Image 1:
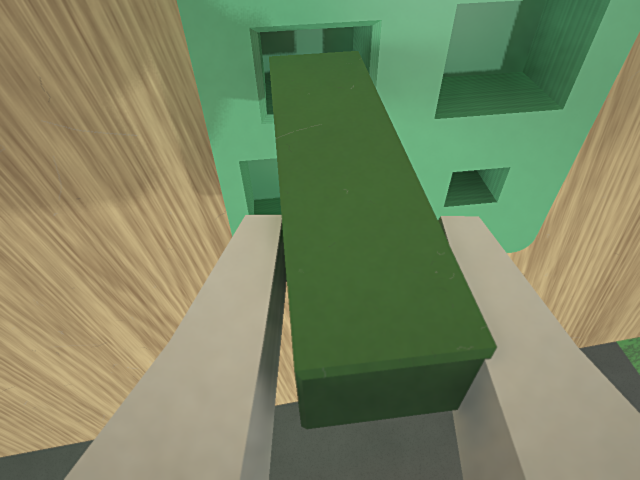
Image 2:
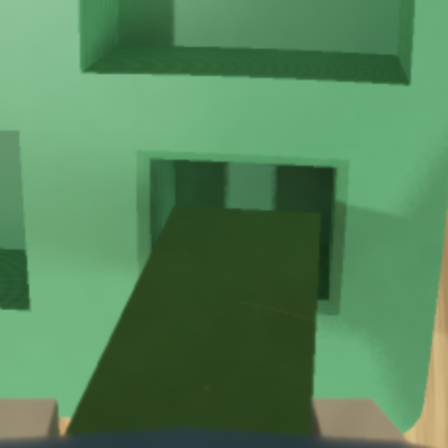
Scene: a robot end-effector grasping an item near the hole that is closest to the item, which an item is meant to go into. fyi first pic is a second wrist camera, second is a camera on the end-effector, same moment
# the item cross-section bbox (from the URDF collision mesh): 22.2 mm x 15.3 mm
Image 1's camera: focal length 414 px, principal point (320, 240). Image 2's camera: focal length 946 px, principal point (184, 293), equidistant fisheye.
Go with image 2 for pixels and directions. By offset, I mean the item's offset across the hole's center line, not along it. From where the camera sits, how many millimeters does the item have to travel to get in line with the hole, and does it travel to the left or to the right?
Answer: 1.6 mm, to the left
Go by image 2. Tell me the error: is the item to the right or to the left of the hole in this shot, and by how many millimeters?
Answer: To the right, 1.6 millimeters
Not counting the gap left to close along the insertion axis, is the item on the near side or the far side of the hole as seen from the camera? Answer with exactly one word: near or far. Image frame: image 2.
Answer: far
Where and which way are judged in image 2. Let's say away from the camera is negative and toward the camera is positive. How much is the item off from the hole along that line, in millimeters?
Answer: -0.7 mm
